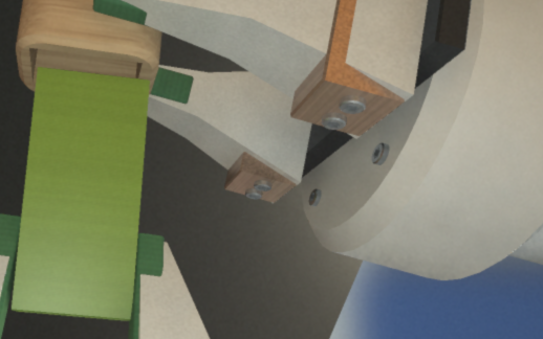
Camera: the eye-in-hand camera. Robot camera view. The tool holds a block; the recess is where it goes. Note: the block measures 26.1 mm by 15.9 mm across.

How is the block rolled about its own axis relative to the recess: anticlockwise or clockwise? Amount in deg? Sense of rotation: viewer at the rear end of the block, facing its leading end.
1° clockwise

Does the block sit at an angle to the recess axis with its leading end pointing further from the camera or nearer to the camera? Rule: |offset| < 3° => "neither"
Nearer

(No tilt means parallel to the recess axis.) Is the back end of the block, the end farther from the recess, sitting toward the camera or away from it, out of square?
Away from it

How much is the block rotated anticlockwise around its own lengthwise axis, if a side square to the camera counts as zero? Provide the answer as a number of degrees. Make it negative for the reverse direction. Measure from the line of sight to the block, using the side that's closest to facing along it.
-2

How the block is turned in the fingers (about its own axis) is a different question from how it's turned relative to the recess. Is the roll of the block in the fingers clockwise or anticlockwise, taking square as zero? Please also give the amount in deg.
1° clockwise

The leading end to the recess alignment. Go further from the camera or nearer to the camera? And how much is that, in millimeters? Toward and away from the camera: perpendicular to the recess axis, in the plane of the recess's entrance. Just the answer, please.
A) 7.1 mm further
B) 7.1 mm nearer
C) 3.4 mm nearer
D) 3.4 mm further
D

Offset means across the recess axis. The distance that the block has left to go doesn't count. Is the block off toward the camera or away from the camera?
toward the camera

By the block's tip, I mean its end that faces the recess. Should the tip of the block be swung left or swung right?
It should be swung right.

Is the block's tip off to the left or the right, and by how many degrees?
The left, 2°
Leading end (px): (92, 86)
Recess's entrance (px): (84, 73)
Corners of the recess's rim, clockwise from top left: (29, 47), (142, 63), (133, 95), (32, 82)
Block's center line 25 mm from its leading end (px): (82, 185)
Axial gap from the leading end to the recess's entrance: 5.2 mm
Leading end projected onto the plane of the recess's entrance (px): (94, 67)
